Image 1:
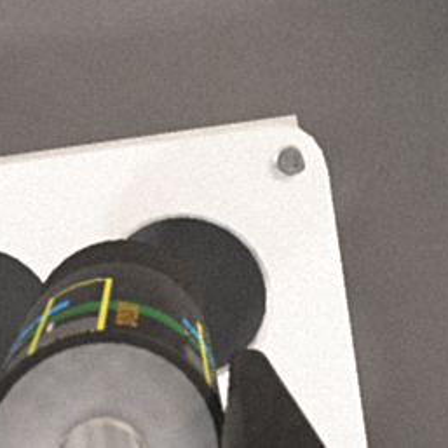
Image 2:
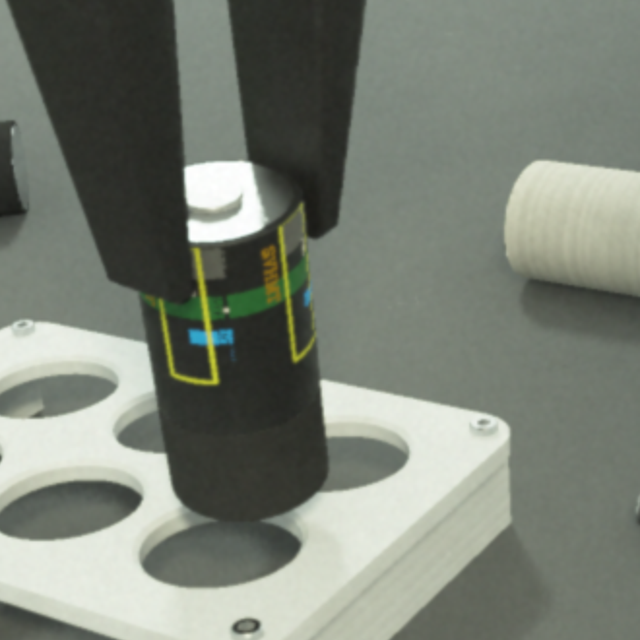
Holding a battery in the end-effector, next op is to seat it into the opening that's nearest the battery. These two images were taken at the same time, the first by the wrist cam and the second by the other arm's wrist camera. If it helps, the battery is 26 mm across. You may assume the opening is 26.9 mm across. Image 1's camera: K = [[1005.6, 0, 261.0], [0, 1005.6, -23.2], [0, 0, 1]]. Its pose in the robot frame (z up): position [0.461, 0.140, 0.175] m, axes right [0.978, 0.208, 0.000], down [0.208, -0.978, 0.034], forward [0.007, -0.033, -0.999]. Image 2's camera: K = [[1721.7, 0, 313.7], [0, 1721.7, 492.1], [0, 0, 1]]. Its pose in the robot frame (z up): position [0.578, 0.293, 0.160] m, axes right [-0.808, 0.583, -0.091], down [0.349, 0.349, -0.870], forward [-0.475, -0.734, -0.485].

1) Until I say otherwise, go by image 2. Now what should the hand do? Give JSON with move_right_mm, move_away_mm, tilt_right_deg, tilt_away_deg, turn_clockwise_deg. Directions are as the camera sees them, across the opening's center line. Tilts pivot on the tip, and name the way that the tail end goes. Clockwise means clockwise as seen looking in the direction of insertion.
{"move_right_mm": -6.2, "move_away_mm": -6.5, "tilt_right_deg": 1, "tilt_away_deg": 9, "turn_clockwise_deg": 0}

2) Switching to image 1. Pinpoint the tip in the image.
[117, 327]

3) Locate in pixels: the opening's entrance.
[182, 303]

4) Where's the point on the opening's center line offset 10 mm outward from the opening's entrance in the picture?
[176, 327]

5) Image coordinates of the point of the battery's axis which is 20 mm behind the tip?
[112, 369]

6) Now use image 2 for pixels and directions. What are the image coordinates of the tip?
[250, 473]

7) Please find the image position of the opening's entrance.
[220, 541]

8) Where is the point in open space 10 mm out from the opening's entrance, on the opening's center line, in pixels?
[212, 487]

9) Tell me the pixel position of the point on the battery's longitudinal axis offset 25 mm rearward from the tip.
[232, 344]

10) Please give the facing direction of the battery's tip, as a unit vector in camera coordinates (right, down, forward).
[0.08, 0.79, 0.61]

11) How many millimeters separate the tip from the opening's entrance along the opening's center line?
8.1 mm

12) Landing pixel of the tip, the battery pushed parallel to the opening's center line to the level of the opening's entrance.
[255, 516]

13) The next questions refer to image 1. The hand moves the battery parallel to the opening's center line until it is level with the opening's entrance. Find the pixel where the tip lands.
[125, 307]

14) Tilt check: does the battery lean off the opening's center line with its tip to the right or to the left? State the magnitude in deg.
left, 4°

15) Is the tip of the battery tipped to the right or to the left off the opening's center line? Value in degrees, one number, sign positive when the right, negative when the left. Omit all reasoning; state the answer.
-4
